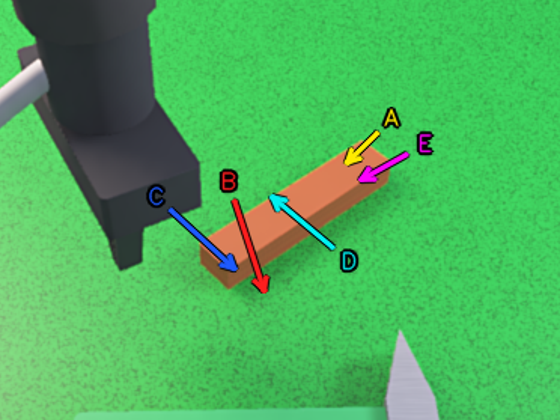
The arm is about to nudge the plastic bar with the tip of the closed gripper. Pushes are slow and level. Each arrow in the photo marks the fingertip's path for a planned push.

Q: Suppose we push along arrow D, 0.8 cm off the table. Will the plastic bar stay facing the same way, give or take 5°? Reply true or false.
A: false
